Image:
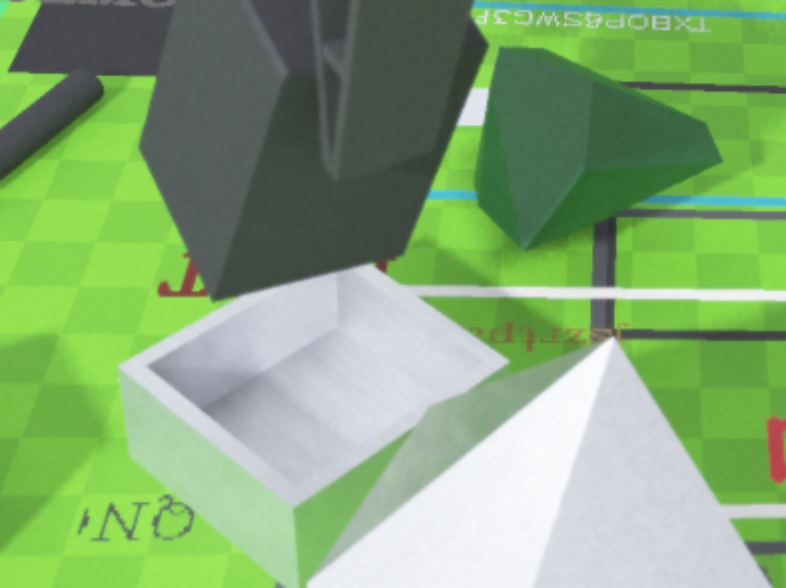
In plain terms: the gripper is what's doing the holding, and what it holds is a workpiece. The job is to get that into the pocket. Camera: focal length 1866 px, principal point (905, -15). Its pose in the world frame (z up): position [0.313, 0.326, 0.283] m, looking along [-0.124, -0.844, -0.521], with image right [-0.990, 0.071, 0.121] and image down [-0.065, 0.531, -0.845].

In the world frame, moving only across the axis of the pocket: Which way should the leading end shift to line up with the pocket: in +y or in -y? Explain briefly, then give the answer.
Move right ≈ 4.6 mm, along [-0.97, -0.23, 0.00]
Move away from the camera ≈ 4.3 mm, along [0.23, -0.97, 0.00]
y: 4.6 × -0.23 + 4.3 × -0.97 = -5.2 mm
Answer: -y
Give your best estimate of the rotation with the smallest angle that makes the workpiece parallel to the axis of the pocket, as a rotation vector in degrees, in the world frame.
[9, 17, 0]
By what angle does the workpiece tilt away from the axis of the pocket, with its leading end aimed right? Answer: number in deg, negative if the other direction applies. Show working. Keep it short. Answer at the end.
Leading end at (271, 205)
20 mm back along its center line: (305, 103)
If it were straight, that would be at (262, 79)
The difference has a component of 41.3 px right
At about 8.47 px/mm, that's 41.3 / 8.47 = 4.9 mm
Its rear end leans asin(4.9 / 20) = 14° that way, so its leading end points left
Answer: -14
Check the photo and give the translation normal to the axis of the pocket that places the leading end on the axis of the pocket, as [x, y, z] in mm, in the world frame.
[-3.5, -5.3, 0.0]
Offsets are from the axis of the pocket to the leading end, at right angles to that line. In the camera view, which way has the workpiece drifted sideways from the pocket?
To the left
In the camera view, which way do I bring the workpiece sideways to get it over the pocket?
To the right
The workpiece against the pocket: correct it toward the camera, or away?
away
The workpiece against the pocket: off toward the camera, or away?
toward the camera
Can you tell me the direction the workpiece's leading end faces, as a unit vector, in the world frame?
[0.29, -0.15, -0.95]
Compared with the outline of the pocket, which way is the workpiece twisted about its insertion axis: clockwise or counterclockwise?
It's twisted clockwise.
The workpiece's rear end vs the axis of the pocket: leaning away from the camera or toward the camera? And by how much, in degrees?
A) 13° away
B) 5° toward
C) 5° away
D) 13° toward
D
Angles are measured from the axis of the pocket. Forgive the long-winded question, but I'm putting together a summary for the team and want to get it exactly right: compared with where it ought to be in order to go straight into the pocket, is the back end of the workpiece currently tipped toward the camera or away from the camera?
Toward
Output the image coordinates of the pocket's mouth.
(317, 363)
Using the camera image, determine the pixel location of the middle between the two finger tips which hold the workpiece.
(316, 83)
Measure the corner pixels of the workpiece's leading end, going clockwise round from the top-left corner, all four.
(143, 153), (321, 120), (395, 256), (214, 300)
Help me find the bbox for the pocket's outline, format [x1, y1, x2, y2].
[145, 257, 484, 487]
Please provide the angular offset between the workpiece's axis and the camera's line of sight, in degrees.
41
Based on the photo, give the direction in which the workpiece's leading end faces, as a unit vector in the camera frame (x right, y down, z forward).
[-0.41, 0.70, 0.58]
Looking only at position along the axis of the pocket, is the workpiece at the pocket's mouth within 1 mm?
no
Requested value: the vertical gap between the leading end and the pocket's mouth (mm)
32.8
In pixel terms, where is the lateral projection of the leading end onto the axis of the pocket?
(306, 181)
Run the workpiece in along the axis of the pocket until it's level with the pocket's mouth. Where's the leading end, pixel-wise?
(284, 389)
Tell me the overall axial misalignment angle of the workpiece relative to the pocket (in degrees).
19
